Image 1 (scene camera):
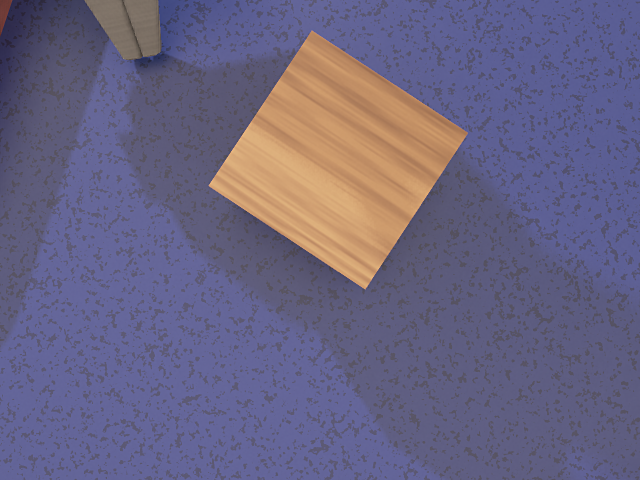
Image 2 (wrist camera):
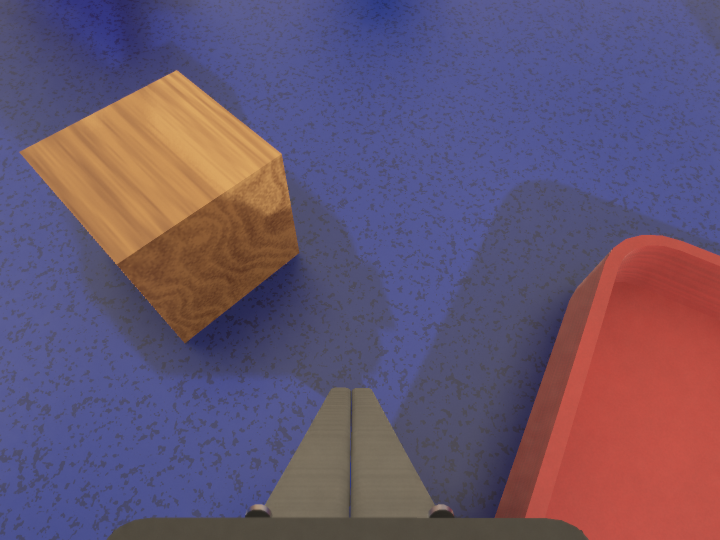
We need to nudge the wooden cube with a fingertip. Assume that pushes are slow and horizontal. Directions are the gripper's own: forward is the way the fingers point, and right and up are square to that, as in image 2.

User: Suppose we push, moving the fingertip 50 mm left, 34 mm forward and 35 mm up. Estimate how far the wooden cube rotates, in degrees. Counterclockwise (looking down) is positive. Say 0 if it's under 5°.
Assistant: 0
